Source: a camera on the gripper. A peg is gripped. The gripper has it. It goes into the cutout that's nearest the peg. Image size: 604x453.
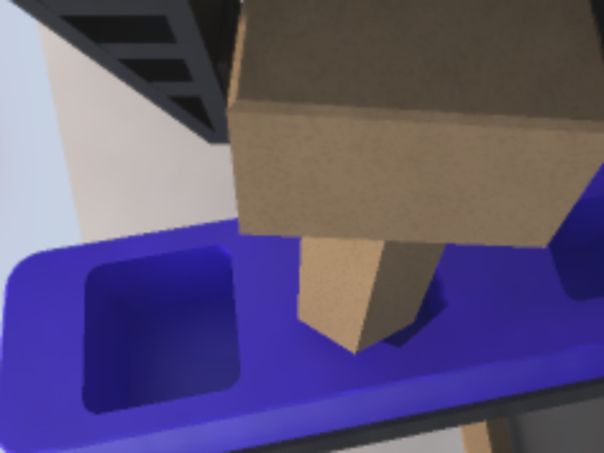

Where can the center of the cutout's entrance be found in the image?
x=387, y=283
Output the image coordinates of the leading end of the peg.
x=356, y=288
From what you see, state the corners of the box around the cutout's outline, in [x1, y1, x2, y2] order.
[327, 226, 447, 345]
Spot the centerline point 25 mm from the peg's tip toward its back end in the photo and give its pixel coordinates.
x=365, y=247
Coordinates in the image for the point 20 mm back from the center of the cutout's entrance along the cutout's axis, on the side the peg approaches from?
x=387, y=254
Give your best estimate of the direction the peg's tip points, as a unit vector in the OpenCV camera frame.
[-0.11, 0.57, 0.82]
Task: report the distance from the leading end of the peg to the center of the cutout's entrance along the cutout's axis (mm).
3.9
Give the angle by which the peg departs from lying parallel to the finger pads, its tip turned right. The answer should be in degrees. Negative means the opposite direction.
-6.1
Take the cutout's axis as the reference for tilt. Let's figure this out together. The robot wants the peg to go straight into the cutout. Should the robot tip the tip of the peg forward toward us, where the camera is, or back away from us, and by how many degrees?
Back away from us, 2.1 degrees.
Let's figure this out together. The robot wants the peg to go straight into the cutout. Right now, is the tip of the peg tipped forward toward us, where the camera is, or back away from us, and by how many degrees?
Forward toward us, 2.1 degrees.
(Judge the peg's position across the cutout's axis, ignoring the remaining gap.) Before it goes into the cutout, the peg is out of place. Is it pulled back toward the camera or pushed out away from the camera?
Pulled back
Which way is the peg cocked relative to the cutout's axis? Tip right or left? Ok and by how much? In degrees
6.3° left
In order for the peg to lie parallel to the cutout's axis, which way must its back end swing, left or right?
Left
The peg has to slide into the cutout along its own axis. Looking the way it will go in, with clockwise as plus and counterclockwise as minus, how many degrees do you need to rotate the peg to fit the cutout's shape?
-10.6°
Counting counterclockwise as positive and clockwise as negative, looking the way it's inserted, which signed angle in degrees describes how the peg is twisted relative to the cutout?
-10.6°
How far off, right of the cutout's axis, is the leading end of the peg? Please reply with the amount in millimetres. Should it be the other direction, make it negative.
-8.0
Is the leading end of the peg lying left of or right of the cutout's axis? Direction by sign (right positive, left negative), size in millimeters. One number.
-8.0
